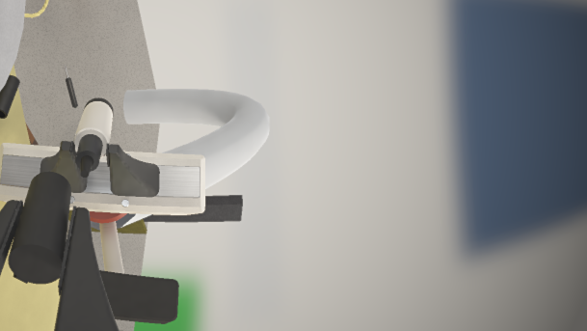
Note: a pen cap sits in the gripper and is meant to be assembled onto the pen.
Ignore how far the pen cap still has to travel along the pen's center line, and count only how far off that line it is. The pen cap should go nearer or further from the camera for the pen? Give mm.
Nearer, 9.4 mm.
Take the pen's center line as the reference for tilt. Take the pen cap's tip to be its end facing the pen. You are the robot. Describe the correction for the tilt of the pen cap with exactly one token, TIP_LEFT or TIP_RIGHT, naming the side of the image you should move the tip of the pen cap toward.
TIP_RIGHT
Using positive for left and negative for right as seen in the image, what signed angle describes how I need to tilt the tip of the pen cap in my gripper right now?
-4°
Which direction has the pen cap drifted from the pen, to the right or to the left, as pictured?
It has drifted to the left.
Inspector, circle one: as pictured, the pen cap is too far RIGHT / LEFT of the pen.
Left
